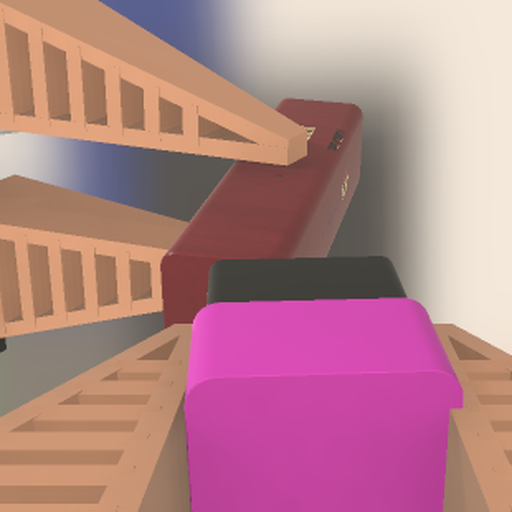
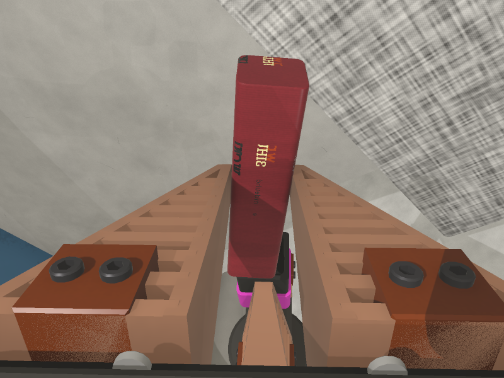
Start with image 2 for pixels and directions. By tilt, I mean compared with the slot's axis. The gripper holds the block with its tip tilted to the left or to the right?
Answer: The tip is tilted to the left.

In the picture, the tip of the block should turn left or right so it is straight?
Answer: right

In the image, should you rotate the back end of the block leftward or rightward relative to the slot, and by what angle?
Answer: Leftward, 8°

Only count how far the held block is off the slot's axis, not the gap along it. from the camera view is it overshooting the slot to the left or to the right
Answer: to the left

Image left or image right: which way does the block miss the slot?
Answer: Image left

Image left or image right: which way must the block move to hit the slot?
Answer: Image right

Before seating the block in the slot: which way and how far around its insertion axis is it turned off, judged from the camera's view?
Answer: counterclockwise 2°

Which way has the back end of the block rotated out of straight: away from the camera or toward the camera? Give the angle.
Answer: Away from the camera, 14°

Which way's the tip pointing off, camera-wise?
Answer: Toward the camera.

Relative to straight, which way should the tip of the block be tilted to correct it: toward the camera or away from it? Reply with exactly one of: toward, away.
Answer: away

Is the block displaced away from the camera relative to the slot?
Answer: No

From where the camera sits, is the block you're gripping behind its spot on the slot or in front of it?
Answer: In front
